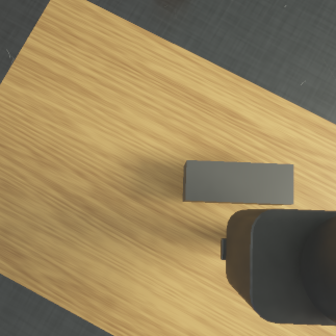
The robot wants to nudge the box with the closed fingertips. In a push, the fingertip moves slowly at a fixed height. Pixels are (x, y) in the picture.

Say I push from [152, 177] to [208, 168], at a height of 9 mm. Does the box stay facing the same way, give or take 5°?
No.

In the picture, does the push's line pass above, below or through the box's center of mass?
Above it

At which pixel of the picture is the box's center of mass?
[234, 184]

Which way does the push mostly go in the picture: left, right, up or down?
right
